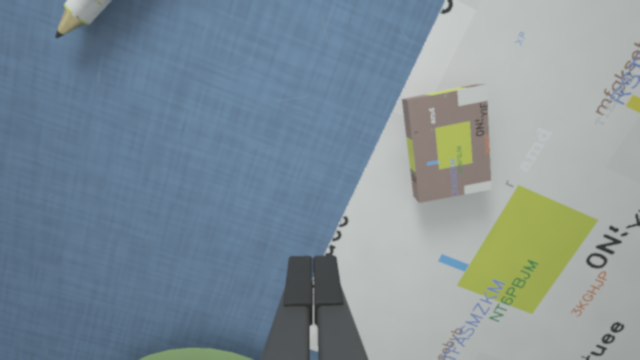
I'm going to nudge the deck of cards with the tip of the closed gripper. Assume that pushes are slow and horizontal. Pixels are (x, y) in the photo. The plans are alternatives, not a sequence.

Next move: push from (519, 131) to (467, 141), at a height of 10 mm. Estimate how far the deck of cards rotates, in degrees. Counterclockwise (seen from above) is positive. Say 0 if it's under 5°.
0

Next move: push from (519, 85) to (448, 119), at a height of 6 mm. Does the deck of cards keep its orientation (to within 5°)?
No

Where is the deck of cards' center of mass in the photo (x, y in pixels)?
(447, 144)

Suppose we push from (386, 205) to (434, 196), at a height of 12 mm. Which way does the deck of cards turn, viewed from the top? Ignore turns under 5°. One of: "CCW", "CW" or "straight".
CCW

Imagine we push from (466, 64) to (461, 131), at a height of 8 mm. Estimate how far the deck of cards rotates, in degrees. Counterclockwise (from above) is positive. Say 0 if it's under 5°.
-16

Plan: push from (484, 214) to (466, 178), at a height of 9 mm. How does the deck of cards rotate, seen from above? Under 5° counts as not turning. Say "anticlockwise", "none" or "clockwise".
none
